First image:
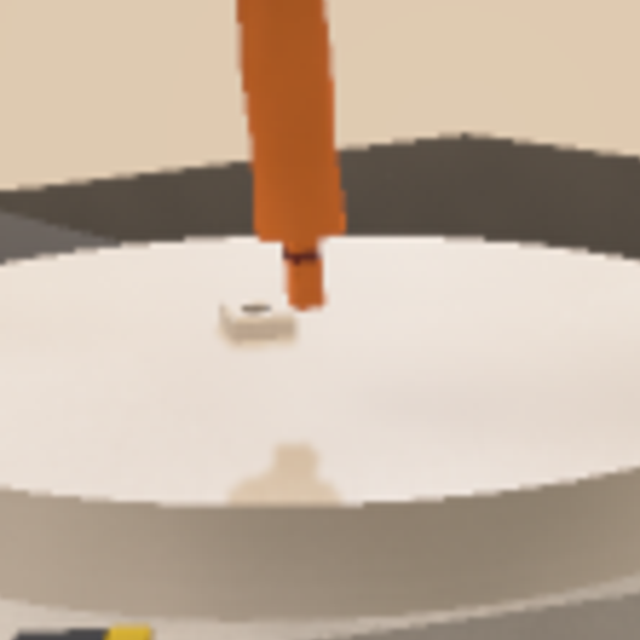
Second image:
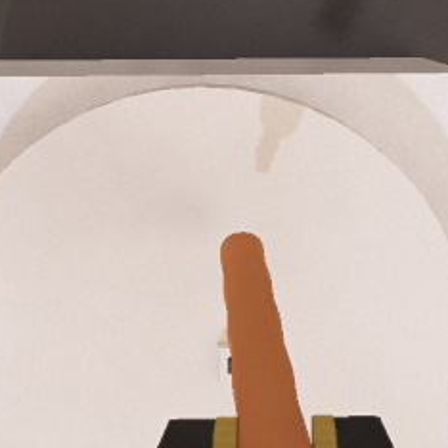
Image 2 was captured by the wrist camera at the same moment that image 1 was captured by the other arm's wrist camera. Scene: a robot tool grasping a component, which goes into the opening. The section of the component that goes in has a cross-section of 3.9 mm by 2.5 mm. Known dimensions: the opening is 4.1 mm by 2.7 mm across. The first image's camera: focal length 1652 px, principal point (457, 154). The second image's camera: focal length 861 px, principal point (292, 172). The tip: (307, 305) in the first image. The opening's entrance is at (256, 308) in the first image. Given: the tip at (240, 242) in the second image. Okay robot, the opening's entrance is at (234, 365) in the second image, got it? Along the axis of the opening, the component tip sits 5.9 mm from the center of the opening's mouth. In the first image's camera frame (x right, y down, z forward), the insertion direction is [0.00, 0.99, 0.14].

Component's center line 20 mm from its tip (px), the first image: (286, 64)
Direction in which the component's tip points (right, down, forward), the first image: [0.08, 0.99, 0.10]
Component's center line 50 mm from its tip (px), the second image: (264, 389)
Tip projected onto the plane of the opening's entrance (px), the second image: (240, 233)
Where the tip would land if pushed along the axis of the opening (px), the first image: (307, 375)

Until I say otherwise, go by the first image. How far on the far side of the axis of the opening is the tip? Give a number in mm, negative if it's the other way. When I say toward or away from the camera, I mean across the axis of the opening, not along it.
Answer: -24.3

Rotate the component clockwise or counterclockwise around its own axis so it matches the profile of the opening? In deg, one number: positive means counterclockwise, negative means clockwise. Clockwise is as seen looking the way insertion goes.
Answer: 0.0

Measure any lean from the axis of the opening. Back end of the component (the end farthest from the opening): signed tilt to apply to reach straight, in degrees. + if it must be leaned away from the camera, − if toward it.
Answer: -2.9°

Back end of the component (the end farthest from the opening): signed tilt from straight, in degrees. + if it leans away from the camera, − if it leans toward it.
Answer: 2.9°

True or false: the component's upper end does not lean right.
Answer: true

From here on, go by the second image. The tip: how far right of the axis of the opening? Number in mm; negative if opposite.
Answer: 0.2
